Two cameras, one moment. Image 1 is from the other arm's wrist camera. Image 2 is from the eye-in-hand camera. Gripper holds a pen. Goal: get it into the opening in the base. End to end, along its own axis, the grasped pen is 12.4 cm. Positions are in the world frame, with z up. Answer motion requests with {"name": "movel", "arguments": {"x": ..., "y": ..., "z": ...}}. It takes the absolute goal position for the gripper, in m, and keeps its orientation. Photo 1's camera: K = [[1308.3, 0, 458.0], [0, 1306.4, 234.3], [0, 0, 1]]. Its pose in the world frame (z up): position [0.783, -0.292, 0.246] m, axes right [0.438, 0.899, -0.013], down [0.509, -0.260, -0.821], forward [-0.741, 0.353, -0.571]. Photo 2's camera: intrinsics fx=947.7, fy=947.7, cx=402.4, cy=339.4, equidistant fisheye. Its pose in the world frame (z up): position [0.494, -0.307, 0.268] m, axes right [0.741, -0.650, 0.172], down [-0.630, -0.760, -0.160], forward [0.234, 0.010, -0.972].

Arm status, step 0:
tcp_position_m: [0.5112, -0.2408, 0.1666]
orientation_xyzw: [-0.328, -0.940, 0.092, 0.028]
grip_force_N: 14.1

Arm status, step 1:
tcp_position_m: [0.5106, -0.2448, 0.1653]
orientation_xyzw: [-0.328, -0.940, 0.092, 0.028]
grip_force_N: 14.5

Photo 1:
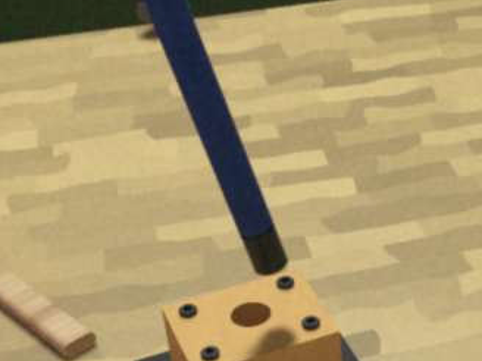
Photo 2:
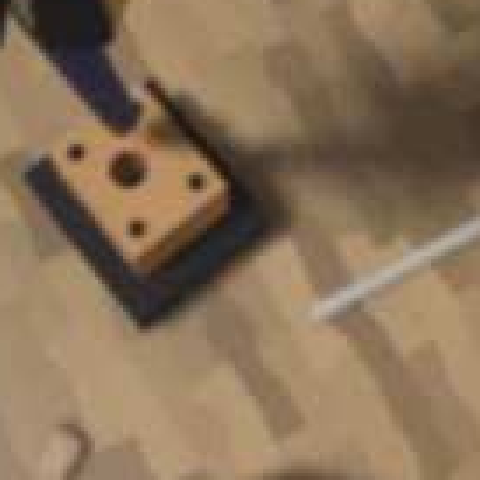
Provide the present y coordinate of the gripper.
-0.2448

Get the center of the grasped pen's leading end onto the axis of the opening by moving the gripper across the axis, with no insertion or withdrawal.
{"name": "movel", "arguments": {"x": 0.5062, "y": -0.2506, "z": 0.1653}}
